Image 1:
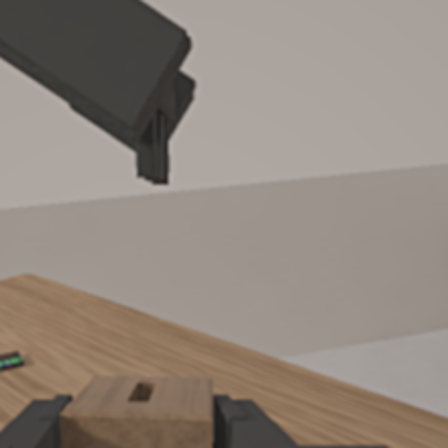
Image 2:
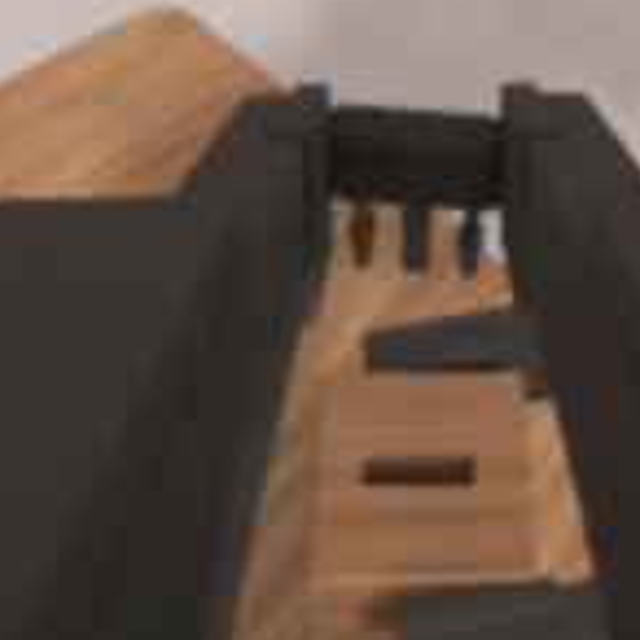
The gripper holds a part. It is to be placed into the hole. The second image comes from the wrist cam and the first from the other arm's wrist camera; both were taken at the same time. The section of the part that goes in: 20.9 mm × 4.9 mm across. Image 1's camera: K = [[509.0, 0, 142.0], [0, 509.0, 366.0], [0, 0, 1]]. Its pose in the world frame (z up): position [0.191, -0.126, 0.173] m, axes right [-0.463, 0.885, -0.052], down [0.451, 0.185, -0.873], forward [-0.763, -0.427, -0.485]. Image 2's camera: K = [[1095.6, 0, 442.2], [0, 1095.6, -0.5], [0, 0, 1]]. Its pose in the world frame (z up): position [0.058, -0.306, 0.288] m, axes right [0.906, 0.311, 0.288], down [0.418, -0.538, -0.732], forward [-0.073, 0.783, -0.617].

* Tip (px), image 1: (153, 181)
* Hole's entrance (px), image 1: (142, 391)
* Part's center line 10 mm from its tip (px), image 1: (153, 142)
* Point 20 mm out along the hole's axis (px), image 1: (141, 326)
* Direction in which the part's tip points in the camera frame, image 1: [0.01, 0.97, 0.23]
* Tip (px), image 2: (417, 260)
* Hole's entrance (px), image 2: (418, 470)
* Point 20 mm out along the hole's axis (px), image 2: (417, 416)
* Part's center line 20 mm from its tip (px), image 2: (416, 177)
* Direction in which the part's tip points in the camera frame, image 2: [-0.01, 0.76, 0.65]
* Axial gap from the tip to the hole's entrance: 60.7 mm
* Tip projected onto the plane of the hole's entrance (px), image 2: (418, 450)
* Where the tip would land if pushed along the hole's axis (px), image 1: (155, 392)

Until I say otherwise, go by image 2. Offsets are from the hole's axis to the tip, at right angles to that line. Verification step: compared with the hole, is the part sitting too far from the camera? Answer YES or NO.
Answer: YES

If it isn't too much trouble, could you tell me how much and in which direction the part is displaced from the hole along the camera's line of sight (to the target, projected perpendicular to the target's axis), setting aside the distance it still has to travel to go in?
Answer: 3.8 mm away from the camera

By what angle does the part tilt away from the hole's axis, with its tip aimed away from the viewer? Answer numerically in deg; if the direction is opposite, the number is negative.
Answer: 0

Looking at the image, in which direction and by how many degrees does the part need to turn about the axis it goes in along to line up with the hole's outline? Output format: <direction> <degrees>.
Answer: counterclockwise 7

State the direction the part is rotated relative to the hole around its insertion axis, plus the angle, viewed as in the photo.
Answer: clockwise, 7°

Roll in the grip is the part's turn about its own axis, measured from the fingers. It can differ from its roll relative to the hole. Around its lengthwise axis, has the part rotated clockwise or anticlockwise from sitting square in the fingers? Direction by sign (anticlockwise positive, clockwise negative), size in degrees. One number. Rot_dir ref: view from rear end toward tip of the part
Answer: -7
